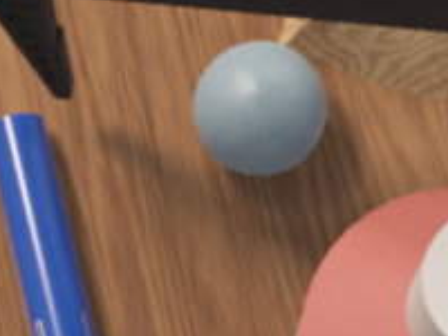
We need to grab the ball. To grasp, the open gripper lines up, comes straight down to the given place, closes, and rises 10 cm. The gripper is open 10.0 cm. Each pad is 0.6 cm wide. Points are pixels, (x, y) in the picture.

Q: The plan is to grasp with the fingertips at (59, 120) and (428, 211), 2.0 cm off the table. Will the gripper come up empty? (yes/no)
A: yes
